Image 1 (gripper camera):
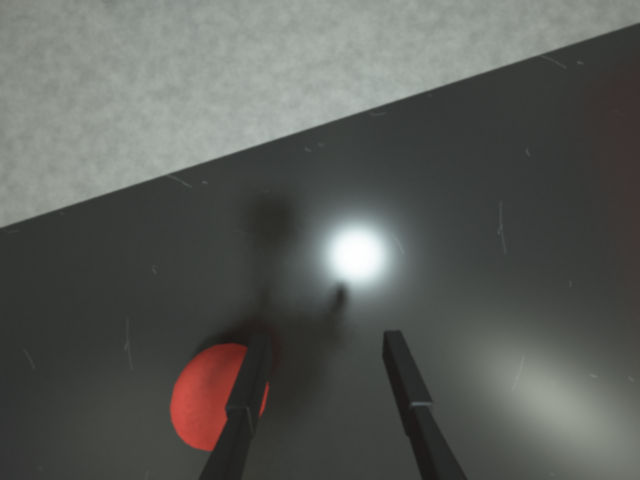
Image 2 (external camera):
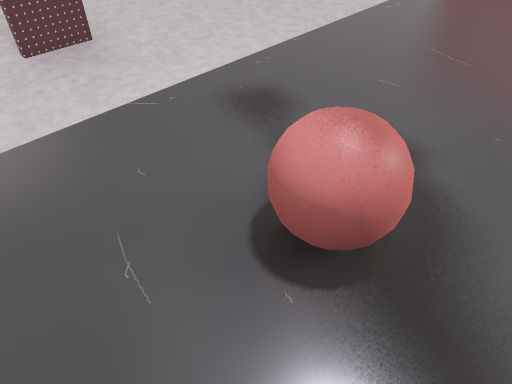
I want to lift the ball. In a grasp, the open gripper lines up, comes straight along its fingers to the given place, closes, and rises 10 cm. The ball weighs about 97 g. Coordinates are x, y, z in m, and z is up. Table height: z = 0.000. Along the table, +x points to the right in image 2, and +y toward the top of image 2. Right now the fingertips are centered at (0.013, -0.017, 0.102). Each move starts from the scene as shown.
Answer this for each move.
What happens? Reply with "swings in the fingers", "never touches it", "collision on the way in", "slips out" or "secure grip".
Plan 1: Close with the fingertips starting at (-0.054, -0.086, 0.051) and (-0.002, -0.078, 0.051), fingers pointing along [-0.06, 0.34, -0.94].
slips out
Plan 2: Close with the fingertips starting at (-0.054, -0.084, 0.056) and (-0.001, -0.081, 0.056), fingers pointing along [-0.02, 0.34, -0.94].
slips out
